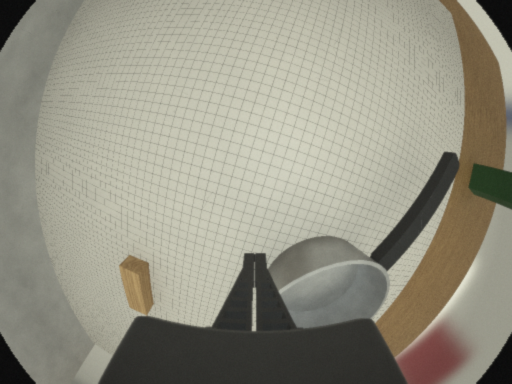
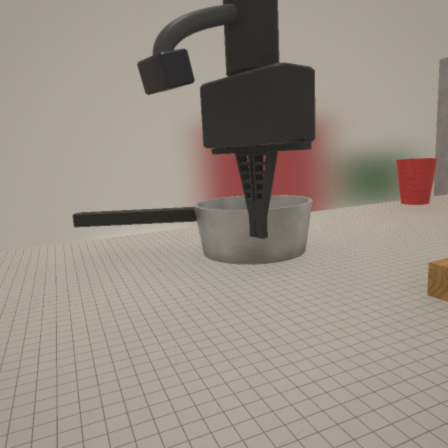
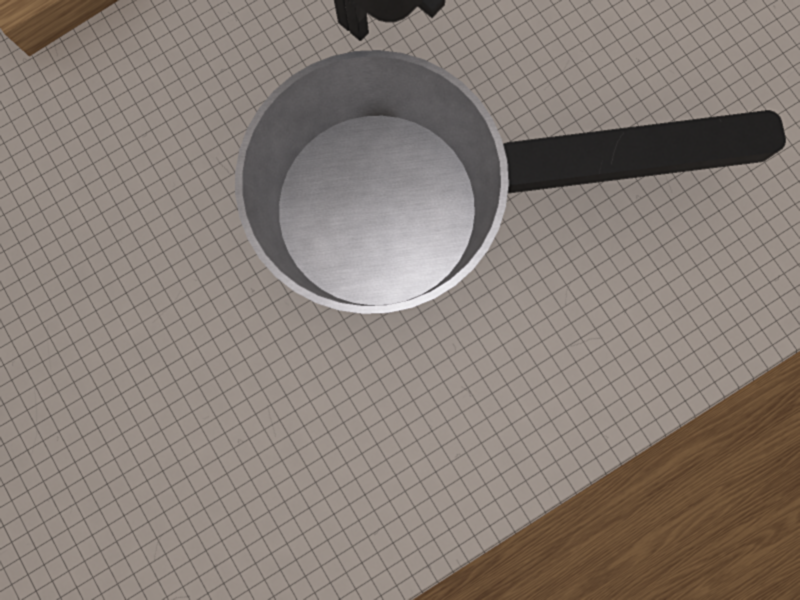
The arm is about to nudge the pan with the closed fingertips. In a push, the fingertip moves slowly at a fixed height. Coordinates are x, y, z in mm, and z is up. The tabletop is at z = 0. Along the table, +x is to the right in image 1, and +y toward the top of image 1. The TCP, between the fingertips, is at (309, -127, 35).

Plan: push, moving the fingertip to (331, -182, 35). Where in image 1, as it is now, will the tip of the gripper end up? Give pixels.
(278, 301)

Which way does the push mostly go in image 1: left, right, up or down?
down

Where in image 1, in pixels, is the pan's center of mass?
(326, 286)

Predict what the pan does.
It slides, and turns counterclockwise by about 20° (seen from above).

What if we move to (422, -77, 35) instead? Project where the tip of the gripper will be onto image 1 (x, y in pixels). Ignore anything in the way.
(388, 194)

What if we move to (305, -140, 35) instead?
(249, 269)
